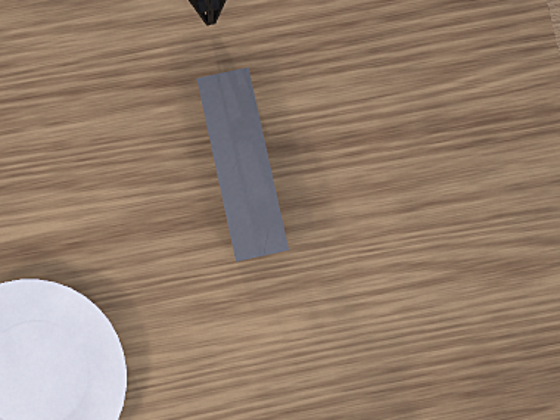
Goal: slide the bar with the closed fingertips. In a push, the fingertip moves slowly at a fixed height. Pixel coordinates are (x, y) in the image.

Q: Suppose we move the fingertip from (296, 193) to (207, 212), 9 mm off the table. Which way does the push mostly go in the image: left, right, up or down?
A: left

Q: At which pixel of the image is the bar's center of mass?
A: (241, 164)

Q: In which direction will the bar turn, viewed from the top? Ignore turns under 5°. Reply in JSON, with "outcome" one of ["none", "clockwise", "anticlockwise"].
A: {"outcome": "clockwise"}
